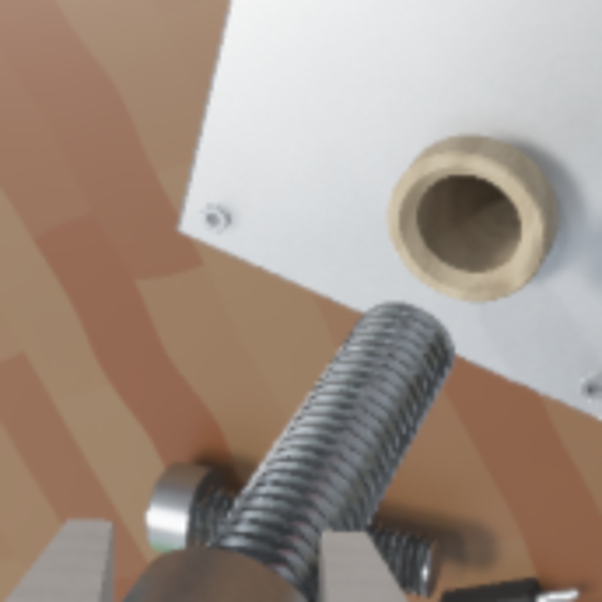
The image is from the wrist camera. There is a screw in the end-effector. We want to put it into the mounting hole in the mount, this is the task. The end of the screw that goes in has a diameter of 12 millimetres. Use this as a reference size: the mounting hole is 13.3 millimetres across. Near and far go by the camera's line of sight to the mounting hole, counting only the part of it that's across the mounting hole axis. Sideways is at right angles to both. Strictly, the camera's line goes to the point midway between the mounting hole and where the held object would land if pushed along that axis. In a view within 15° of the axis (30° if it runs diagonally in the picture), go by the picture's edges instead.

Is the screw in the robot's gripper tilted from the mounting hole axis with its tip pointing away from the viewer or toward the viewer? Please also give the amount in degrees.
toward, 1 deg
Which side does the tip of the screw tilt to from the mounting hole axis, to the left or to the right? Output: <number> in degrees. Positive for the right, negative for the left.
-1
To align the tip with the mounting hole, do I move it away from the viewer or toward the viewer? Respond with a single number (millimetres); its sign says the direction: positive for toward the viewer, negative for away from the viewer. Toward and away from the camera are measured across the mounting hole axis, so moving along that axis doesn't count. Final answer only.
4
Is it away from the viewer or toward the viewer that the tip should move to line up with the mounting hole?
toward
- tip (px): (405, 344)
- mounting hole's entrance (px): (464, 230)
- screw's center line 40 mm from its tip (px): (265, 575)
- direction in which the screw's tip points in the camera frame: [0.36, -0.50, 0.79]
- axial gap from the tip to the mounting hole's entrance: 20 mm
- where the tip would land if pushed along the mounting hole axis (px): (458, 261)
